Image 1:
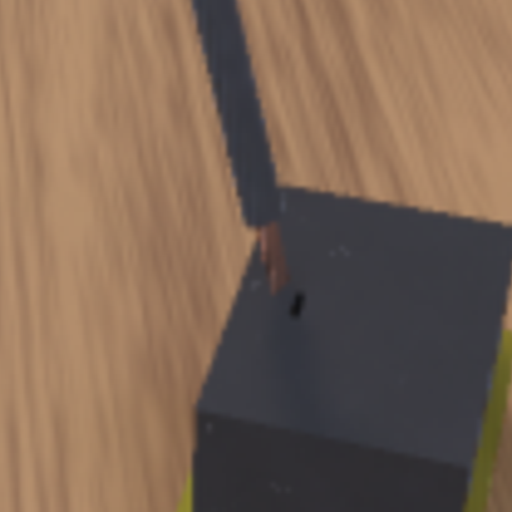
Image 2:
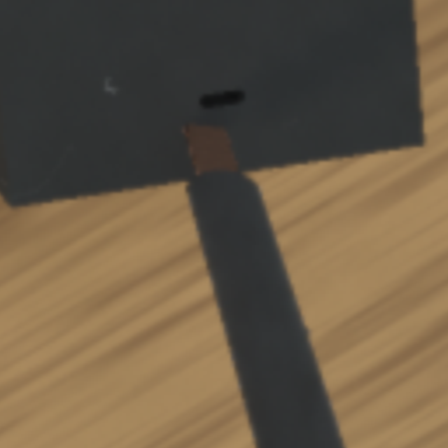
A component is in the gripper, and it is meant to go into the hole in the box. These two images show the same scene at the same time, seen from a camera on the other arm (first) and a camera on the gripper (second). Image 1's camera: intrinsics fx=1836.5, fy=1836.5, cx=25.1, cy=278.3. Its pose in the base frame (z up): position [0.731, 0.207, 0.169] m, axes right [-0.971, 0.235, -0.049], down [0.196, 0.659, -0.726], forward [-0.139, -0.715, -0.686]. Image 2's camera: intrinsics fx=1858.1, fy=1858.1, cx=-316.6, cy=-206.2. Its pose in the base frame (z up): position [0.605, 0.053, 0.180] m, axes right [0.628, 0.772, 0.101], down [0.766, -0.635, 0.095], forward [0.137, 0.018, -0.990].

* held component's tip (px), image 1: (280, 286)
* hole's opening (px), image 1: (297, 305)
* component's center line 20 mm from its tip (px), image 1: (241, 118)
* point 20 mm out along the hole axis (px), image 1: (307, 162)
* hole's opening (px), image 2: (222, 99)
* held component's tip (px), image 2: (204, 129)
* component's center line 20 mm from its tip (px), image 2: (250, 282)
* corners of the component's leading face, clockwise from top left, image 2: (185, 123), (226, 128), (224, 135), (183, 130)
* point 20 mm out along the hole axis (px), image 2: (326, 168)
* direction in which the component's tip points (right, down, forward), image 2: [0.08, -0.41, 0.91]
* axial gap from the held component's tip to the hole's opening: 0.5 mm
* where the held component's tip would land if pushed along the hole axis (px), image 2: (202, 128)
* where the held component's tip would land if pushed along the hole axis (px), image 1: (280, 289)

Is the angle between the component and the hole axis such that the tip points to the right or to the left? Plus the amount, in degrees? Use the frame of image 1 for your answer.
15 degrees right

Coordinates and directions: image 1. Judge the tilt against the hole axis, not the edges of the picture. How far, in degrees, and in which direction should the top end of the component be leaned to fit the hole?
15° to the right

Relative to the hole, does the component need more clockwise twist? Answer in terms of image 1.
No.

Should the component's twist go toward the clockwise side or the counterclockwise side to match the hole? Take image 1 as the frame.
counterclockwise

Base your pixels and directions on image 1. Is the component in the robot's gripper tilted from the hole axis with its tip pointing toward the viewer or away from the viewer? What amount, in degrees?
16 degrees toward

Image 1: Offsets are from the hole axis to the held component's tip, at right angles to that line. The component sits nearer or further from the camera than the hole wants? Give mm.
Further, 2.3 mm.

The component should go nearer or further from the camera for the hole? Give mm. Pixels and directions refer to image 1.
Nearer, 2.3 mm.
